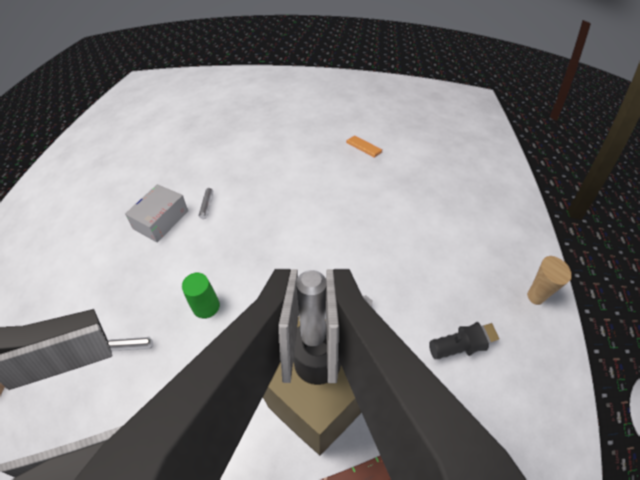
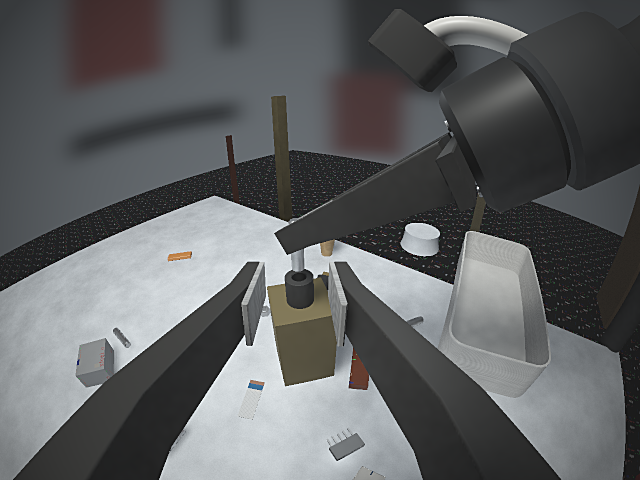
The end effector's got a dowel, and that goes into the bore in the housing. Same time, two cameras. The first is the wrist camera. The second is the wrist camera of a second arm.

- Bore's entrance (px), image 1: (317, 342)
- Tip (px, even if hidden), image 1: (313, 337)
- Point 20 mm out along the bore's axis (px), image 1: (316, 320)
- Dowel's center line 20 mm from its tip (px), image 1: (312, 312)
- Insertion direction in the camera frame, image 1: [0.00, 0.65, 0.76]
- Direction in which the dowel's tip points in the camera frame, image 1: [0.00, 0.66, 0.75]
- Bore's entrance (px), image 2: (298, 276)
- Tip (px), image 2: (298, 269)
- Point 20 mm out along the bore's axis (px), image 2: (297, 254)
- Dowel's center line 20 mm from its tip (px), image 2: (296, 246)
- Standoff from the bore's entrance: 7.4 mm
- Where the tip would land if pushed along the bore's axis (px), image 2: (298, 277)
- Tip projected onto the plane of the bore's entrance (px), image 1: (313, 344)

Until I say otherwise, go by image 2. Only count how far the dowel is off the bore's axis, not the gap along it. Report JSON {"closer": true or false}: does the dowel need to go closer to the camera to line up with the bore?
{"closer": false}

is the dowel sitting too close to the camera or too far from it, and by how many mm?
too close to the camera, 1.7 mm
